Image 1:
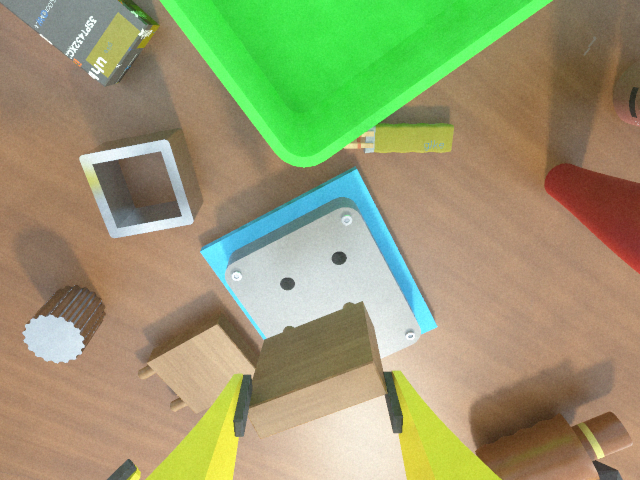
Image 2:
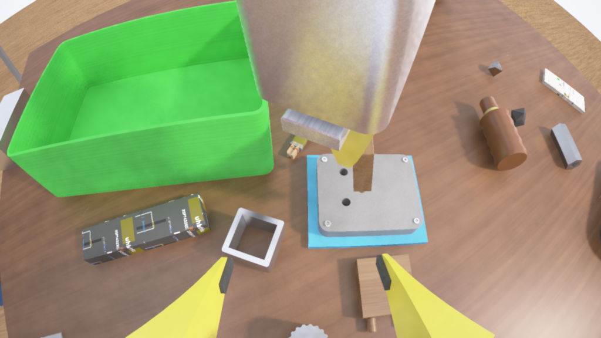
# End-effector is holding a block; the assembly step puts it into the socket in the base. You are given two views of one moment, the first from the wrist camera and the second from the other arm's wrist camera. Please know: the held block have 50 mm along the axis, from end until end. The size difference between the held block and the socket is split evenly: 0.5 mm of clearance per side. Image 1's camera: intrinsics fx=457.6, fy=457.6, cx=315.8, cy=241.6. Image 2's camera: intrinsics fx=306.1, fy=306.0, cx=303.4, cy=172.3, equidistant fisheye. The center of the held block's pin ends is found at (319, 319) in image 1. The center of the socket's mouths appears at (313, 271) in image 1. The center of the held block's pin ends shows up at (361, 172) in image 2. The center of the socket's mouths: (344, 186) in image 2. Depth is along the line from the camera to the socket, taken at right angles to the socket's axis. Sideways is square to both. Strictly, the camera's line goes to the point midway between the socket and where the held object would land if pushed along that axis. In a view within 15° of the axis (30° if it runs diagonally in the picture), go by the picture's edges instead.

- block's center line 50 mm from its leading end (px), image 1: (315, 401)
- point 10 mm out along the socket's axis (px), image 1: (314, 283)
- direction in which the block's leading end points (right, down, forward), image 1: [0.03, -0.26, 0.96]
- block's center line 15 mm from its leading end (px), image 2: (361, 160)
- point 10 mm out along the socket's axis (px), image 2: (346, 179)
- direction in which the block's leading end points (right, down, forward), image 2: [0.16, 0.49, 0.86]
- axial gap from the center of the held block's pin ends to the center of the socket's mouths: 23.8 mm
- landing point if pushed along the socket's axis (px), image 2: (355, 189)
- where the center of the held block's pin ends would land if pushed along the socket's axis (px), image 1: (316, 287)

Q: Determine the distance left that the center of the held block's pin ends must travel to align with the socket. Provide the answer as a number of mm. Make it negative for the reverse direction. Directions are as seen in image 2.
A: 7.7

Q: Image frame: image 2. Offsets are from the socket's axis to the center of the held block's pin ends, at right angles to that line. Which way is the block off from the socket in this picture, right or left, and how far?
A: Right, 7.7 mm

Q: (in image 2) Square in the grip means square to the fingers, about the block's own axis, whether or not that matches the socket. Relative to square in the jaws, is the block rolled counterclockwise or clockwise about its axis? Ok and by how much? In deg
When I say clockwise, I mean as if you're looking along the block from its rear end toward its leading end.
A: counterclockwise, 23 degrees

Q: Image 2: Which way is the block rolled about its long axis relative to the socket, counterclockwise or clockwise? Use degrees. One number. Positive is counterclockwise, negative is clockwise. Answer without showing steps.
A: -4

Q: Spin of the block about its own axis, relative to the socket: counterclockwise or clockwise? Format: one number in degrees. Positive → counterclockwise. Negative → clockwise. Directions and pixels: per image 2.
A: -4

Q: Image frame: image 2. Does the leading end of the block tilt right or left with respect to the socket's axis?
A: right

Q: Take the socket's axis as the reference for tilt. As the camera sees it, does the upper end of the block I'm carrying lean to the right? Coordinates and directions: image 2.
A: No
